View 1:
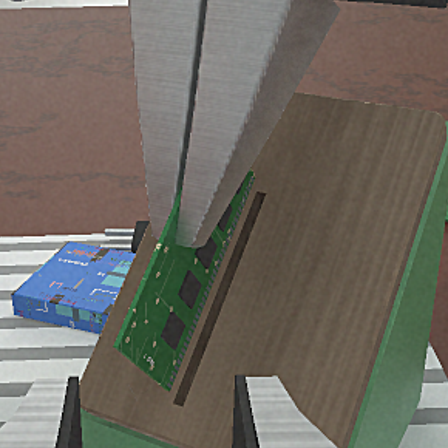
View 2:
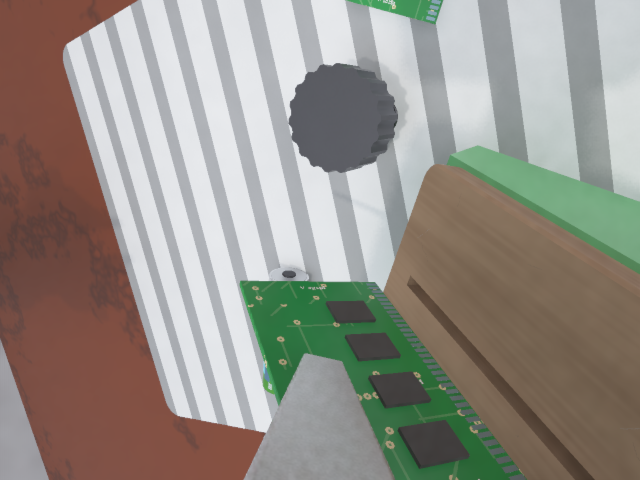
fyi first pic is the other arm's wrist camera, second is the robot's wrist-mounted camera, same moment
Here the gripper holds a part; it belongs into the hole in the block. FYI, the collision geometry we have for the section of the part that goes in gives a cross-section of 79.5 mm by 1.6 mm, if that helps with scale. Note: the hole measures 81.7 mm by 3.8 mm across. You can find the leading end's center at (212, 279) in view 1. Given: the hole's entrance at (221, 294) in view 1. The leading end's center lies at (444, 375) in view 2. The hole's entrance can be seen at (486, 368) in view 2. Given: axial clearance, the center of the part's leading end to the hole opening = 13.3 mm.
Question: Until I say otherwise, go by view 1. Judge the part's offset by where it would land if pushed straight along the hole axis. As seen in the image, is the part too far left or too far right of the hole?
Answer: Too far right

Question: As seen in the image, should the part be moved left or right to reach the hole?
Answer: Left

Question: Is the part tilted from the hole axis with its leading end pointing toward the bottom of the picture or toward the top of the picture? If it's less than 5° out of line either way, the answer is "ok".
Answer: ok

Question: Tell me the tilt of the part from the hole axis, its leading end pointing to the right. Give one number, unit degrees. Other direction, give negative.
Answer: -0.1
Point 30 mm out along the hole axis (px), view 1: (194, 258)
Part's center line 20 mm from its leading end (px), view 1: (194, 254)
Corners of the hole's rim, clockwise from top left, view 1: (256, 191), (266, 193), (182, 406), (172, 403)
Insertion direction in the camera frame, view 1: [0.33, 0.43, 0.84]
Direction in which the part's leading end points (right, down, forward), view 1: [0.33, 0.43, 0.84]
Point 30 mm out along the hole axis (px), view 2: (387, 377)
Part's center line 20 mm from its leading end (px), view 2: (374, 382)
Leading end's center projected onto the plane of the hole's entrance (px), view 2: (485, 370)
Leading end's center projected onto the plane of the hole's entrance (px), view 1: (223, 294)
